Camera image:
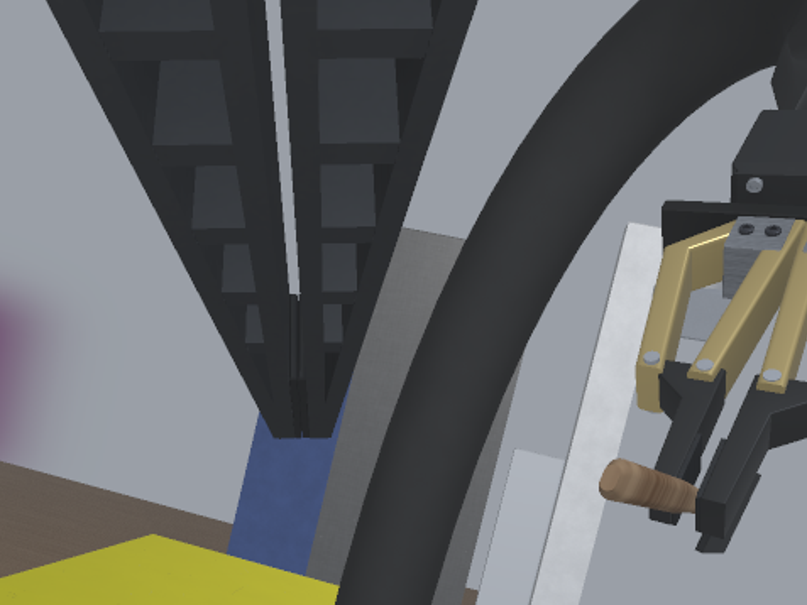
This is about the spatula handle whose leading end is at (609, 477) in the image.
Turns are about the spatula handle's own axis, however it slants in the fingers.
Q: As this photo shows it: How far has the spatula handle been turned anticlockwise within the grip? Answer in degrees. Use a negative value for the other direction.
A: -9
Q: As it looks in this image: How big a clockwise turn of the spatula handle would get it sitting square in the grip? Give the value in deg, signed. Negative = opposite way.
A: -9
